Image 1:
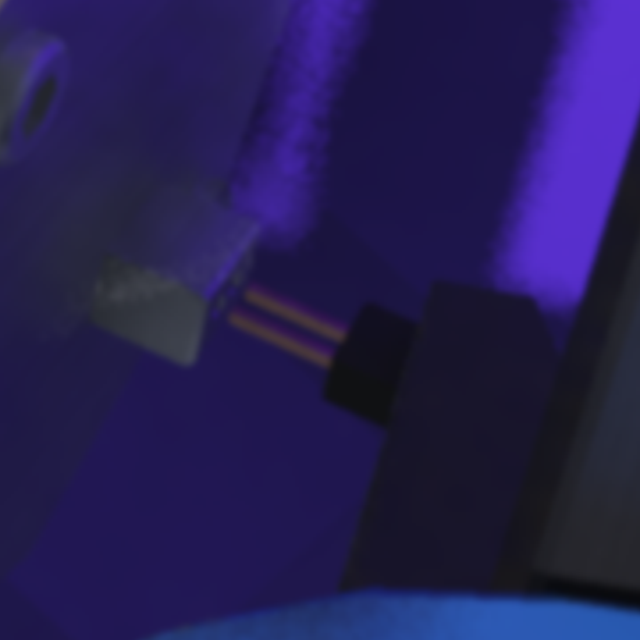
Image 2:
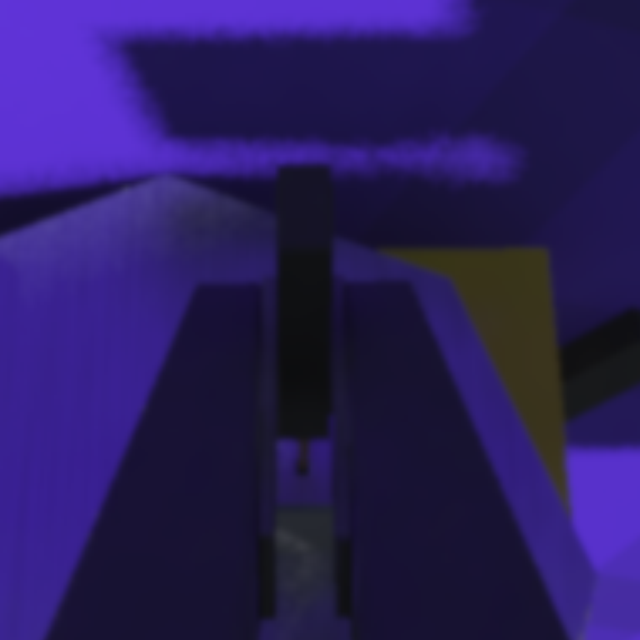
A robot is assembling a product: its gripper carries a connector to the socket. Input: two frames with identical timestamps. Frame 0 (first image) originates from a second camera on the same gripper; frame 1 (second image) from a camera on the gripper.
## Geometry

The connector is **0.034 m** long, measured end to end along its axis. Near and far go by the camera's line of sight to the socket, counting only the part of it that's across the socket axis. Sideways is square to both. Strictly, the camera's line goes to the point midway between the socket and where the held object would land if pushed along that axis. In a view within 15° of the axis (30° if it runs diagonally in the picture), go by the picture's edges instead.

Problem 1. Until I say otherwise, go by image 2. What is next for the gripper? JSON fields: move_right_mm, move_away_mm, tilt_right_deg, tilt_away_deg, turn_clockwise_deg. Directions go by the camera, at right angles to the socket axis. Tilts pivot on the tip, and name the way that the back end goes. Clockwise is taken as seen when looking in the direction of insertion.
{"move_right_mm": 0.0, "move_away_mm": 0.1, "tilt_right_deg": 0, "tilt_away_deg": 0, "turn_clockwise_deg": 0}
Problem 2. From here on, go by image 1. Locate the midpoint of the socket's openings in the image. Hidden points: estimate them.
(227, 295)
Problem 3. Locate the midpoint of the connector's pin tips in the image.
(240, 302)
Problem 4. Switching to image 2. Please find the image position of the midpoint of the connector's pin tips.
(303, 445)
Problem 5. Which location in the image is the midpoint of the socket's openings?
(303, 450)
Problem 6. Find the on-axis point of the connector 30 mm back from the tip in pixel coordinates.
(304, 240)
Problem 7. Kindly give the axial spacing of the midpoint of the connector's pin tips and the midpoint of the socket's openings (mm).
1 mm
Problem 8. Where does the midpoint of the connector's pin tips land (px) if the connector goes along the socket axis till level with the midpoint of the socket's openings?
(303, 451)
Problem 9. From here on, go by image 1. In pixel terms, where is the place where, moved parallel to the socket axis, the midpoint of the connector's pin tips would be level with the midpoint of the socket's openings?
(226, 295)
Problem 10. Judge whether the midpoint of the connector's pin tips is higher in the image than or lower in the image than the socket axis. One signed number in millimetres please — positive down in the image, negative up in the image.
0
